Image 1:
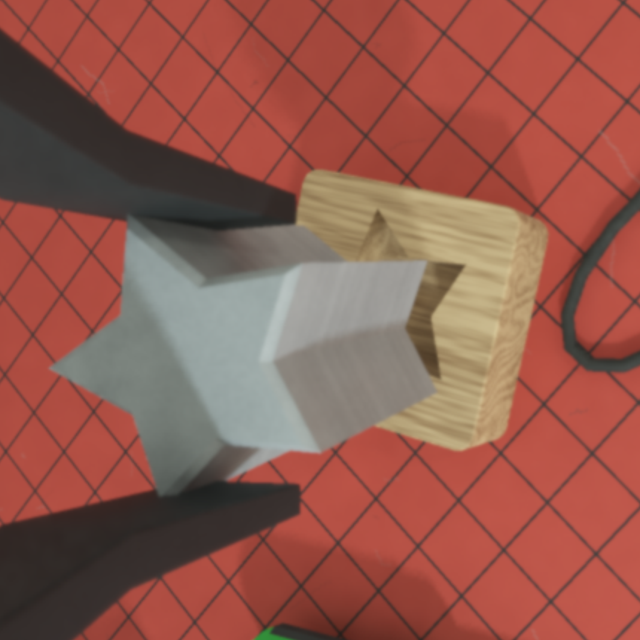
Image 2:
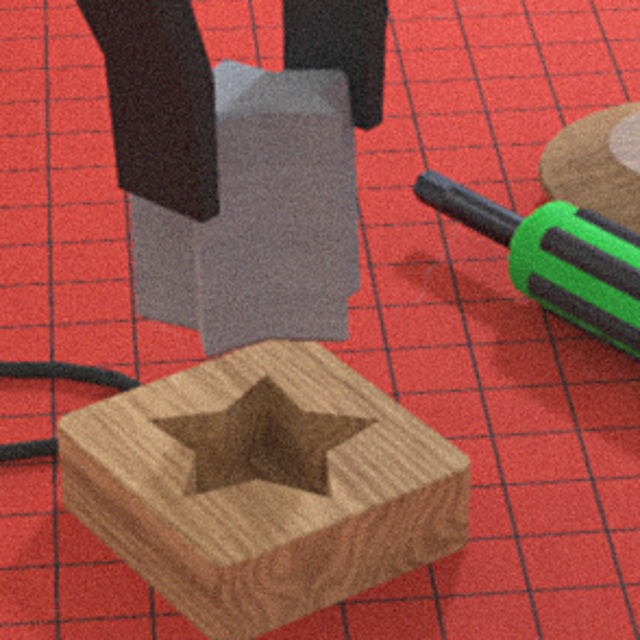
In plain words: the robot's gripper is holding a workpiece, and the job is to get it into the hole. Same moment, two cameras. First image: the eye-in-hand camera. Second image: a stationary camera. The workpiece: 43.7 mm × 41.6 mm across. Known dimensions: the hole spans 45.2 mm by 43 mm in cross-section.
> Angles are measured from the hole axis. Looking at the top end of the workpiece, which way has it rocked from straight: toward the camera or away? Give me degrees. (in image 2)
Away from the camera, 11°

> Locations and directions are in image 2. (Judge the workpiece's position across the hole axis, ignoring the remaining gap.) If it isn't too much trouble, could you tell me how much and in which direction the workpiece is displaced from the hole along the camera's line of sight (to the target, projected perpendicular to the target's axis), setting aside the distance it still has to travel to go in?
9.0 mm away from the camera

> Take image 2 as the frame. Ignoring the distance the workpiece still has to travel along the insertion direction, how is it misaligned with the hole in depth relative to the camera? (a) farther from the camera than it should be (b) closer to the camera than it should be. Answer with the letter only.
a

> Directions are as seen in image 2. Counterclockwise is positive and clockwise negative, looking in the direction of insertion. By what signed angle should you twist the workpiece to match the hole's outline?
-15°
